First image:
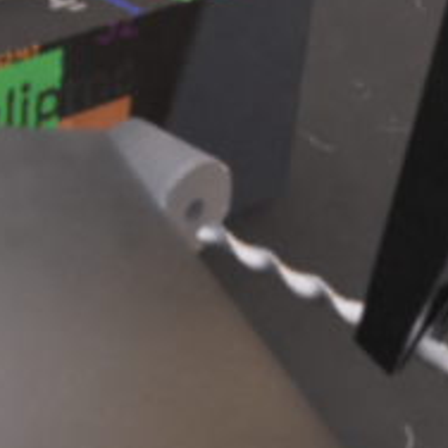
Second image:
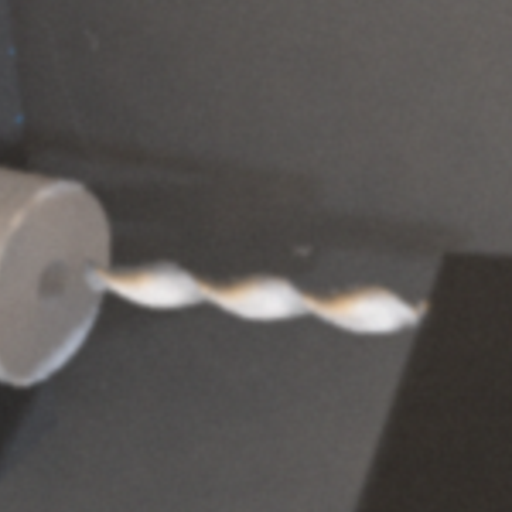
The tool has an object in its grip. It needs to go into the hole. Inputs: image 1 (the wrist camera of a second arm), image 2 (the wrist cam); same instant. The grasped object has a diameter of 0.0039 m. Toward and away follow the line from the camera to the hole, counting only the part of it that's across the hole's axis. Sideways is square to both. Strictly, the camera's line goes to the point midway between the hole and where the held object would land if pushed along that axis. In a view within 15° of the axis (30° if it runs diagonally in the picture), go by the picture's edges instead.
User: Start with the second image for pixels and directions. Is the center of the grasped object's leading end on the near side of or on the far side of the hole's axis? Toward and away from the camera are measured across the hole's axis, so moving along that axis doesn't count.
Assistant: far side
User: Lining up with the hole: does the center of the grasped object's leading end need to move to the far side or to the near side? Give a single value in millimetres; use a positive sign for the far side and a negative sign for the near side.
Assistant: -2
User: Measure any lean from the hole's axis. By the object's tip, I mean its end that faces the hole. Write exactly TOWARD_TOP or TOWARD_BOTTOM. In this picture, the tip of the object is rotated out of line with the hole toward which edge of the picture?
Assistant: TOWARD_BOTTOM
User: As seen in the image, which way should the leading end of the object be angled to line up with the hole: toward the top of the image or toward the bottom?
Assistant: top
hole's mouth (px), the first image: (195, 210)
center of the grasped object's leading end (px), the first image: (204, 229)
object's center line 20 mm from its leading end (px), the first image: (304, 284)
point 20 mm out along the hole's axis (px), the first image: (288, 264)
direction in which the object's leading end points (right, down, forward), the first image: [-0.73, -0.37, 0.58]
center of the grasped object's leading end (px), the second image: (93, 275)
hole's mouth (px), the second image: (53, 282)
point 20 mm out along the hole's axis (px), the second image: (256, 325)
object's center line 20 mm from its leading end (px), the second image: (297, 299)
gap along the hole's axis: 3 mm
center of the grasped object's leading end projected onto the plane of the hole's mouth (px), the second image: (69, 270)
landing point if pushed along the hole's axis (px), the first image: (193, 223)
